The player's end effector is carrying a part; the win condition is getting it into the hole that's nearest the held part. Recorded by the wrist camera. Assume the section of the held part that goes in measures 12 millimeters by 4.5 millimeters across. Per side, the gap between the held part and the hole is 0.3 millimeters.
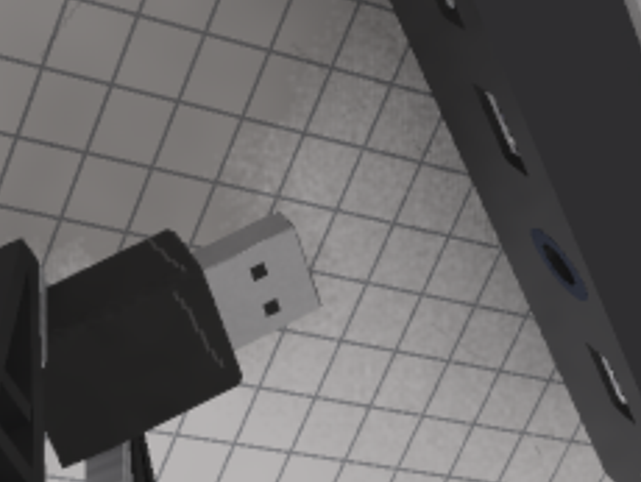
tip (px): (301, 258)
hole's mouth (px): (500, 130)
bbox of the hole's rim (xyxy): [470, 80, 530, 179]
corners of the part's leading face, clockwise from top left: (279, 208), (295, 226), (323, 308), (306, 288)
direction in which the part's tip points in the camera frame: [0.90, -0.42, 0.11]
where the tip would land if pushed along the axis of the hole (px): (500, 130)
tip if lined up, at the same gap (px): (301, 258)
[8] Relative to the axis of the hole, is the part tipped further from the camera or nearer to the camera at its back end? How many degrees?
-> nearer, 5°
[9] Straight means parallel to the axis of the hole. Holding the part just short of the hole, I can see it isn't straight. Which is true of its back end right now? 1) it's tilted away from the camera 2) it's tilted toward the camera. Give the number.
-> 2
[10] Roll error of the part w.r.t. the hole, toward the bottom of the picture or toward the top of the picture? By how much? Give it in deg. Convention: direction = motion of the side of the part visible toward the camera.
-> 0°
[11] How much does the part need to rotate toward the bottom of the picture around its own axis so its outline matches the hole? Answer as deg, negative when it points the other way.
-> 0
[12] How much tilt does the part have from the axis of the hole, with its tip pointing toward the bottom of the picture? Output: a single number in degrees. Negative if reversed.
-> +6
